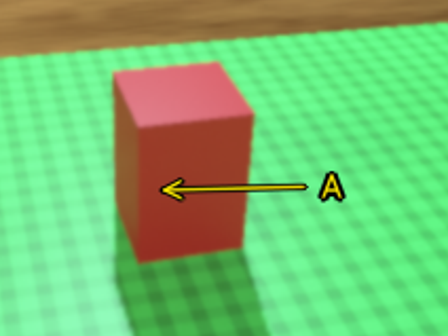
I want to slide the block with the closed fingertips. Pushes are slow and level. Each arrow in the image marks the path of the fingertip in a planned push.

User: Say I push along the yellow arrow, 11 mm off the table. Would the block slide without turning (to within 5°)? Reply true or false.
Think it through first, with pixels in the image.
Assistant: The push goes from (304, 186) to (164, 190).
In the image, it goes mostly left.
The center of mass is at (178, 161). Projected to the push's height, it's at (177, 201).
The push's line passes above the center of mass.
Pushing left, above the center of mass, turns it counterclockwise.
Answer: false
